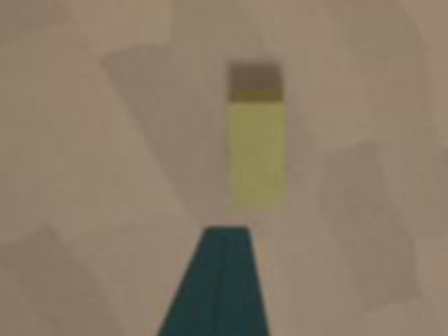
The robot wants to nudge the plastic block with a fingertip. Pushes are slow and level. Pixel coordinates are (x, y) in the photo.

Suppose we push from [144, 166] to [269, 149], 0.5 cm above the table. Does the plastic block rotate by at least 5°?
Yes.
